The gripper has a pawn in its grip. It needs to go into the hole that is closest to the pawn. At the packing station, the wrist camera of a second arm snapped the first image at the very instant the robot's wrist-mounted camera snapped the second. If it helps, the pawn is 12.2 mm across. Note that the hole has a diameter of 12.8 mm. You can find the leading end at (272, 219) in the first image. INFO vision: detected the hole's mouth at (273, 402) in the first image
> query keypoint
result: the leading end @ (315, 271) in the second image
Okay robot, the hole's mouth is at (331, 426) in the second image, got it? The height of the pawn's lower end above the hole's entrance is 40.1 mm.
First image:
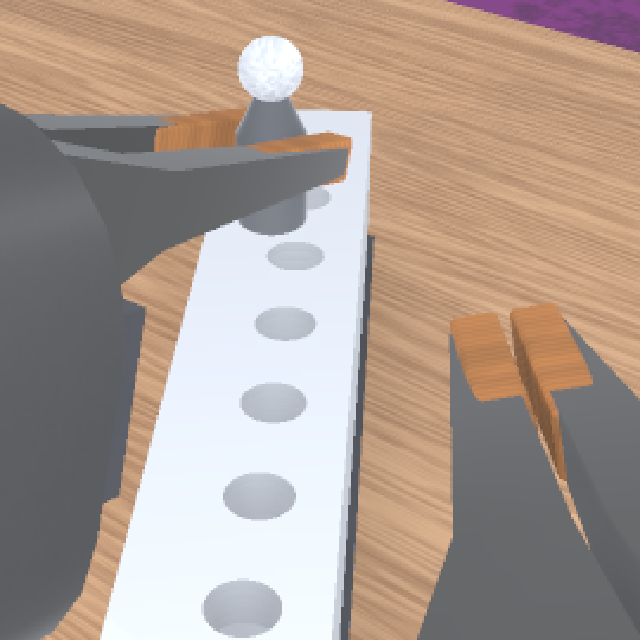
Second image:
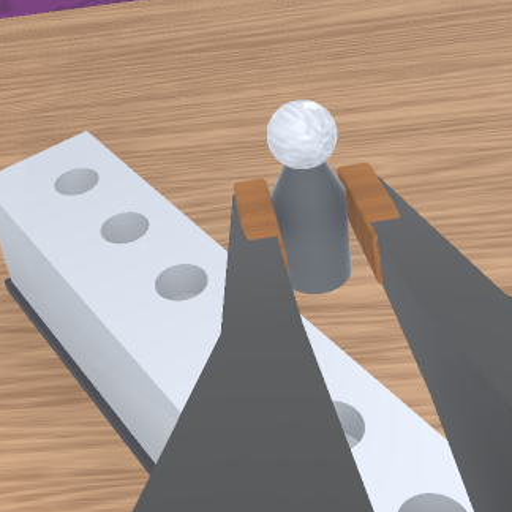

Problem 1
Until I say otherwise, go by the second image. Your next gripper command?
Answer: It's lined up and straight, so slide it straight in.
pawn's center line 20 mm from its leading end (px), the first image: (271, 116)
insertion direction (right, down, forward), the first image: [0.01, 0.86, 0.52]
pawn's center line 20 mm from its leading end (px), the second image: (306, 179)
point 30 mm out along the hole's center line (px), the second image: (320, 314)
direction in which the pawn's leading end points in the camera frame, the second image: [0.18, 0.82, 0.55]
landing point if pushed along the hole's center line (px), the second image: (331, 426)
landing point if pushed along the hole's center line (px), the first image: (273, 402)
